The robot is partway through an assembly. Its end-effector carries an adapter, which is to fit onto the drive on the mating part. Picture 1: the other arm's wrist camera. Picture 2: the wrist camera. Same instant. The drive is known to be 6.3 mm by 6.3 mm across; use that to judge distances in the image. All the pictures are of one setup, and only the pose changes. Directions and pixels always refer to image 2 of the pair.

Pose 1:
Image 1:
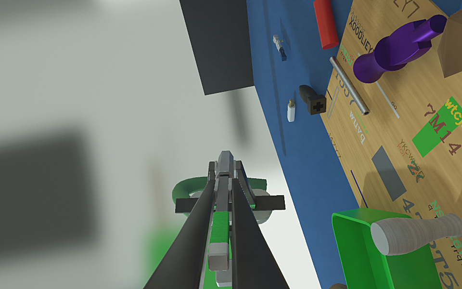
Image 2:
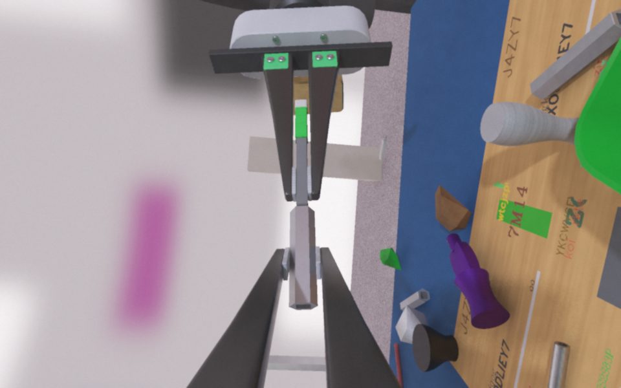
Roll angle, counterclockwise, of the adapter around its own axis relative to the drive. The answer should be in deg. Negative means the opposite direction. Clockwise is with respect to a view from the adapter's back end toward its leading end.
0
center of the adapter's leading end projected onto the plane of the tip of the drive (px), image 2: (302,207)

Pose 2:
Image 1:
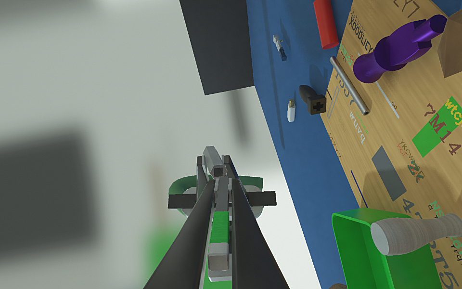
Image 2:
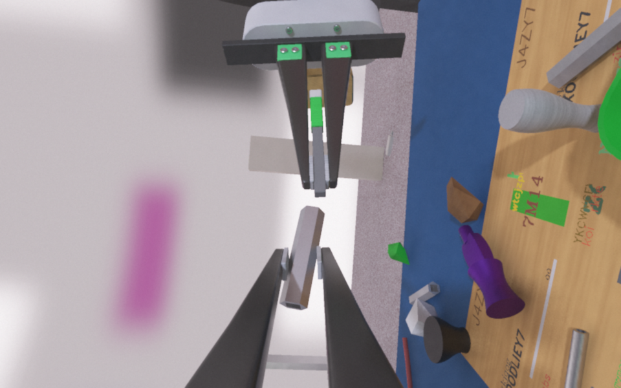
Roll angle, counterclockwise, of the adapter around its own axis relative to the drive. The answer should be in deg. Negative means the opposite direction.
0
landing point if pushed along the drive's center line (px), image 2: (312,198)

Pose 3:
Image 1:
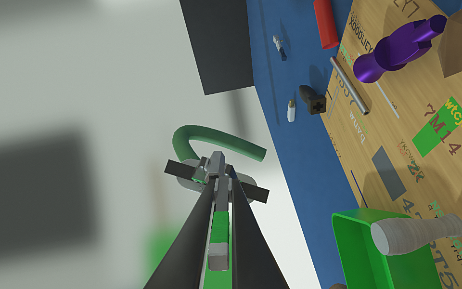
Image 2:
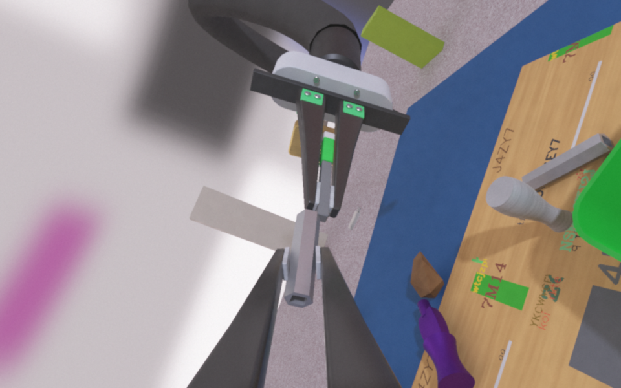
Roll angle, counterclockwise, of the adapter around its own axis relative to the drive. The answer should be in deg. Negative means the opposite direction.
0
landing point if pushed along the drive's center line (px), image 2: (308,215)

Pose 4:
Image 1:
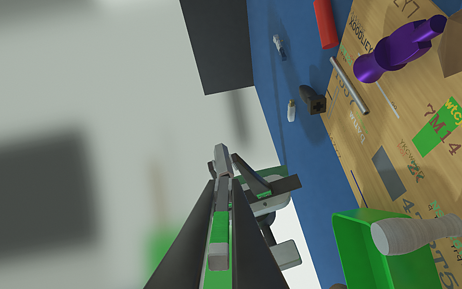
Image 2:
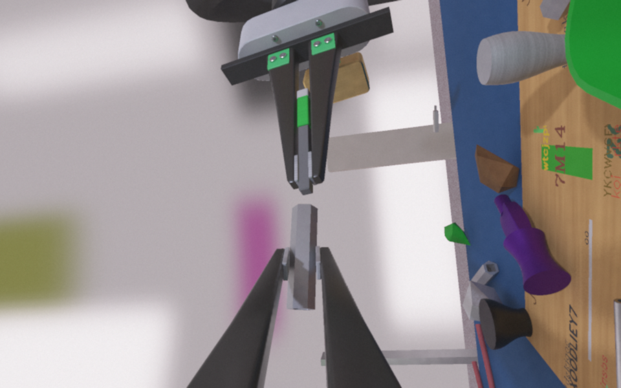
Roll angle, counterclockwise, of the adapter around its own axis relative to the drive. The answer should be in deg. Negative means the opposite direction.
-18
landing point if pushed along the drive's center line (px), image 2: (304,188)
